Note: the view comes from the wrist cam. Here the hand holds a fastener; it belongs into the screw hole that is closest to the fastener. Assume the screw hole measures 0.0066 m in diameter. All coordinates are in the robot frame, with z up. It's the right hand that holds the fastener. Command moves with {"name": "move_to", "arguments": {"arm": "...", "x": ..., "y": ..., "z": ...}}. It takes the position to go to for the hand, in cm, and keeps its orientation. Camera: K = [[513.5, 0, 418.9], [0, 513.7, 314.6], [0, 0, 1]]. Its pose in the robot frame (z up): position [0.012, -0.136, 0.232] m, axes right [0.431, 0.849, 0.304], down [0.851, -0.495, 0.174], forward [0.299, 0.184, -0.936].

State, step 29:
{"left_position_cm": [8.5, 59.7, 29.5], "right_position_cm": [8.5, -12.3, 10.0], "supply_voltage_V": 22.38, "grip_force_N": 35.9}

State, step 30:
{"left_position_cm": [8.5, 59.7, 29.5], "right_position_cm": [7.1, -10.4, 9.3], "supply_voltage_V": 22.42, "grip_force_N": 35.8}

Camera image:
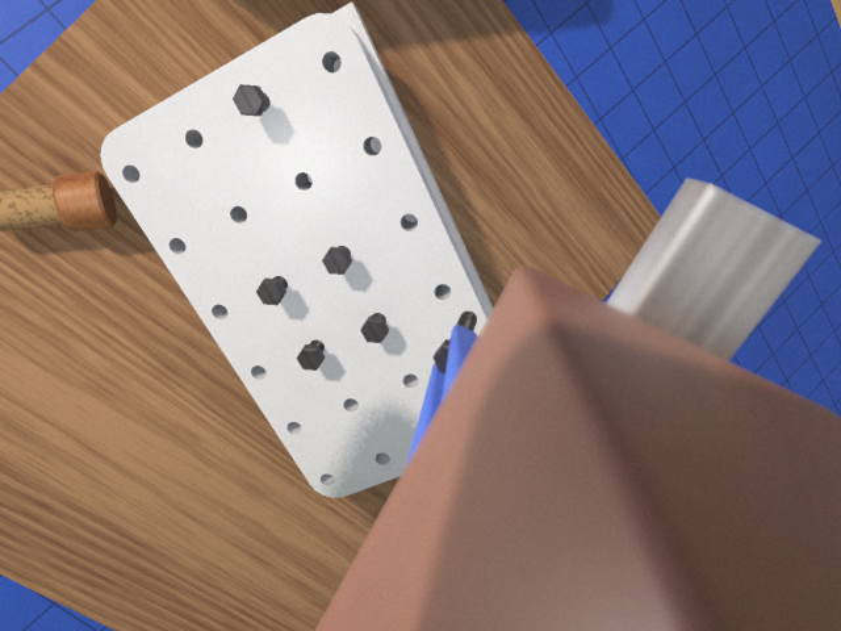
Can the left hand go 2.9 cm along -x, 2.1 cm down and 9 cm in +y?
{"name": "move_to", "arguments": {"arm": "left", "x": 5.6, "y": 68.7, "z": 27.4}}
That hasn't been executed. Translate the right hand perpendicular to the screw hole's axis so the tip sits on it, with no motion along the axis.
{"name": "move_to", "arguments": {"arm": "right", "x": 6.8, "y": -11.2, "z": 9.0}}
